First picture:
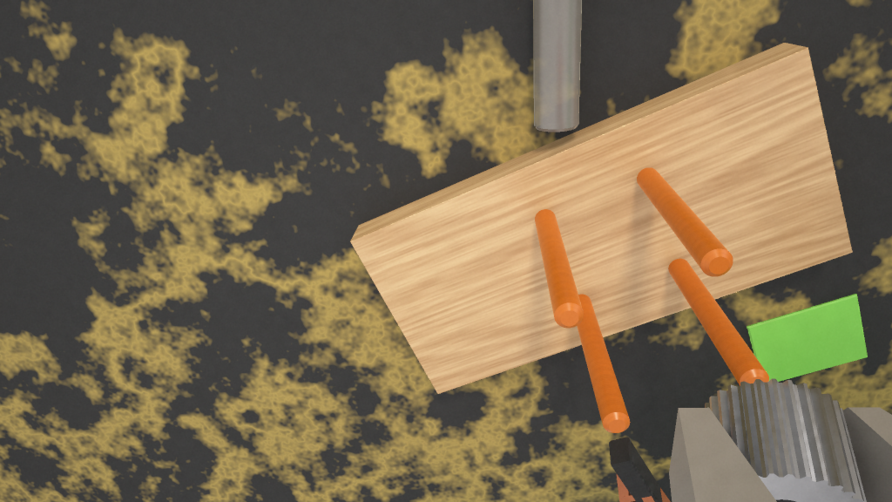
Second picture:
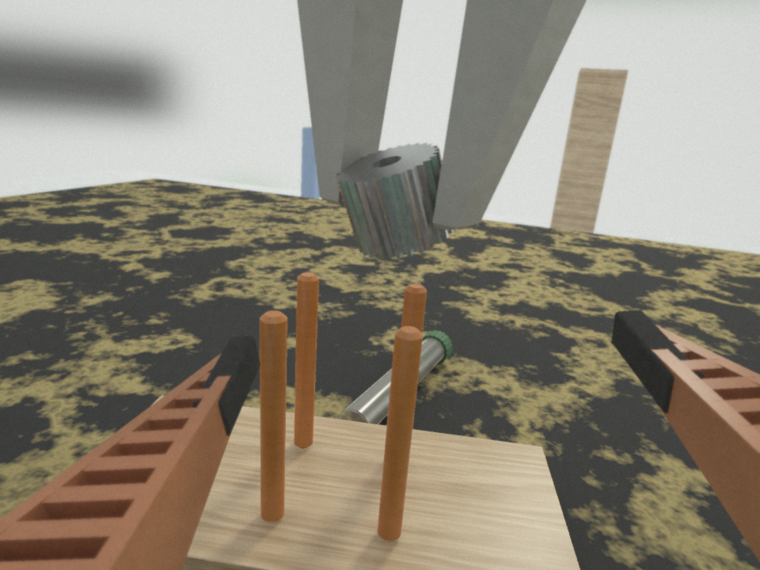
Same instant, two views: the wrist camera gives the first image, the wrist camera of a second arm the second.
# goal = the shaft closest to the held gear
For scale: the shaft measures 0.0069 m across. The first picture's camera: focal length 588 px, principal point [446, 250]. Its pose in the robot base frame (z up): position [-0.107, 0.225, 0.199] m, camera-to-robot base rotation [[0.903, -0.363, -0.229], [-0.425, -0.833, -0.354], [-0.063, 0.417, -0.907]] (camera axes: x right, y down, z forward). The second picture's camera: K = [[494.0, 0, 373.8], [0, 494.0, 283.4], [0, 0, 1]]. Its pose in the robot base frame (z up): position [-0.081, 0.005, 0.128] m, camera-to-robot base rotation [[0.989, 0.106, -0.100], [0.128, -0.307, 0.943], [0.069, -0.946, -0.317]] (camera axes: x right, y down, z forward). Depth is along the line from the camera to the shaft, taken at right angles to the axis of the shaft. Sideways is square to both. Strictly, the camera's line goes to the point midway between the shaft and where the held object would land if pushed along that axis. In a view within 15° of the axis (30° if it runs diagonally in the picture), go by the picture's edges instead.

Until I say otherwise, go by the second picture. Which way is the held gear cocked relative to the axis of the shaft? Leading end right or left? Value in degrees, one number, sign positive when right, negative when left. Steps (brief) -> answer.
Leading end at [405, 234]
10 mm back along its center line: [396, 198]
If it were straight, that would be at [409, 195]
The difference has a component of 12.8 px left
At about 4.09 px/mm, that's 12.8 / 4.09 = 3.1 mm
Its back end leans asin(3.1 / 10) = 18° that way, so its leading end points right
=> 18
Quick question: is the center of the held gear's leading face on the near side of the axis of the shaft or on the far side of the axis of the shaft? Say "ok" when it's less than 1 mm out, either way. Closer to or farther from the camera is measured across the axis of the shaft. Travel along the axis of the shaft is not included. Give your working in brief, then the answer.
The second picture: leading end at [405, 234], shaft at [409, 329]
The first picture: leading end at [770, 415], shaft at [756, 383]
Let g be the gap along the axis, d the offset away from the second picture's camera, and s the offset to the right in the second picture
s ≈ -3.1 mm
In the second picture it looks 23.6 mm out along the axis: 0.92 g + 0.4 d + 0.01 s = 23.6
In the first picture it looks 6.4 mm out along the axis: 0.68 g - 0.72 d + 0.13 s = 6.4
Solving: g = 21.1 mm, d = 10.5 mm
=> far side
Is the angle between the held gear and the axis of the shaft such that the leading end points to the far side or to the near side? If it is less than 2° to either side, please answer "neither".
far side
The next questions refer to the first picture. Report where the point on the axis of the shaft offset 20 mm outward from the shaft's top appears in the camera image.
[796, 443]
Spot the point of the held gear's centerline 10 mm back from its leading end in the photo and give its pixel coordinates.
[777, 461]
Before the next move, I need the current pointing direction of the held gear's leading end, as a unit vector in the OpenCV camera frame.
[0.24, -0.68, 0.69]
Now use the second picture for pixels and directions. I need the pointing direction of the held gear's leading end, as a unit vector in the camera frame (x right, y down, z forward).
[0.27, 0.84, 0.47]
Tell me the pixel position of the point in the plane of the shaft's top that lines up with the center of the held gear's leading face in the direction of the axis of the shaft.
[398, 312]
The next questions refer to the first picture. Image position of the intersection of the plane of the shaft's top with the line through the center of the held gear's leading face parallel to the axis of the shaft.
[730, 355]
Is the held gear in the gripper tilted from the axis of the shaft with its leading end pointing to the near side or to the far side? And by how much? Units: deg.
9° to the near side
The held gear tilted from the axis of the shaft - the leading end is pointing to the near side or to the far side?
near side
